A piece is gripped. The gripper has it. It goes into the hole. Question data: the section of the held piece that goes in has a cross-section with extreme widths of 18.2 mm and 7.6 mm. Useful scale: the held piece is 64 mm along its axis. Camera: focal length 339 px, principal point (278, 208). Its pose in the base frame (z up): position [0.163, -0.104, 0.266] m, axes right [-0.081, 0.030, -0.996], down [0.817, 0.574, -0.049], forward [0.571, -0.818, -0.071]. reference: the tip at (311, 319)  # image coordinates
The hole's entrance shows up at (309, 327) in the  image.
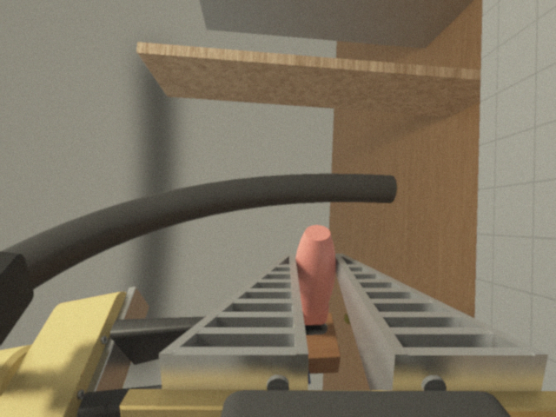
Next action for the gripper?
It's lined up and straight, so guide it straight in.
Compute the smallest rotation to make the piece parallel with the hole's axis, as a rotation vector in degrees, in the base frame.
[0, 0, 0]
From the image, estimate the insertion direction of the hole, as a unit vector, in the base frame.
[1.00, 0.00, -0.09]
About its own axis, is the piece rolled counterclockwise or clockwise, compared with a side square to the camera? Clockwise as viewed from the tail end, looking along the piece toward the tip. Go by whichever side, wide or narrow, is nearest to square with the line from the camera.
counterclockwise
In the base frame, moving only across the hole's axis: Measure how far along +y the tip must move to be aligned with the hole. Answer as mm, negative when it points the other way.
0.0
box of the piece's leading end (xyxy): [296, 313, 326, 325]
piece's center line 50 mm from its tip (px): (316, 254)
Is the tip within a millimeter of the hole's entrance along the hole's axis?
no
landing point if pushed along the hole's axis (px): (310, 327)
